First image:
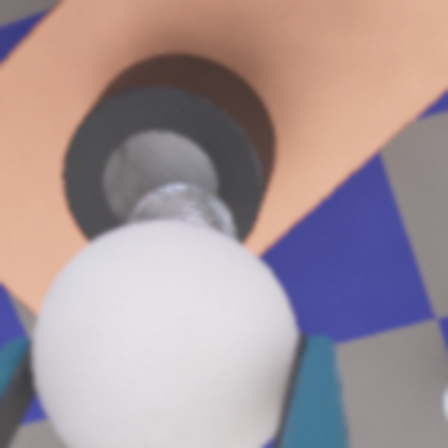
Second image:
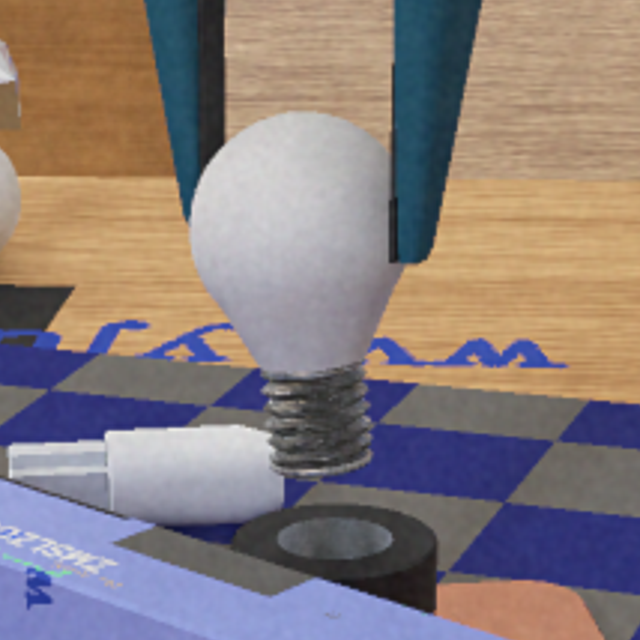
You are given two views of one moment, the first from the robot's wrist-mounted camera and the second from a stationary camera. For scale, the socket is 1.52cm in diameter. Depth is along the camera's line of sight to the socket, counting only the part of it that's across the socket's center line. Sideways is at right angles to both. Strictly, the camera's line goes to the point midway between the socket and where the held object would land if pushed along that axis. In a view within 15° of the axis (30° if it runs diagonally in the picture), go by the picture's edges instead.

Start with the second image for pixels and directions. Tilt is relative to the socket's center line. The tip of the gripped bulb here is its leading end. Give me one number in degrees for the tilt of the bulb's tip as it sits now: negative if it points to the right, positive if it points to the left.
-5°
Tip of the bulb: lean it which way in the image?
Left
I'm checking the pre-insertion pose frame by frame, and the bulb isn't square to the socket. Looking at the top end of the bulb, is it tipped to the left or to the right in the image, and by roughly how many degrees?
To the left, about 5°
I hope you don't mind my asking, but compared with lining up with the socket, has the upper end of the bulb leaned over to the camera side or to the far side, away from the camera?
Far side
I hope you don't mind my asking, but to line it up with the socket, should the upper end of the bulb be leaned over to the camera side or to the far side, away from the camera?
Camera side
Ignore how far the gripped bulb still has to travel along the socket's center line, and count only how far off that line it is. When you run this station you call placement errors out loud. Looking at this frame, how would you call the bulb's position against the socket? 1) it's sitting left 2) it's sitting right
1
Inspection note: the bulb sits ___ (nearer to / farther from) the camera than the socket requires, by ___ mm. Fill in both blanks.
Farther from, 4.7 mm
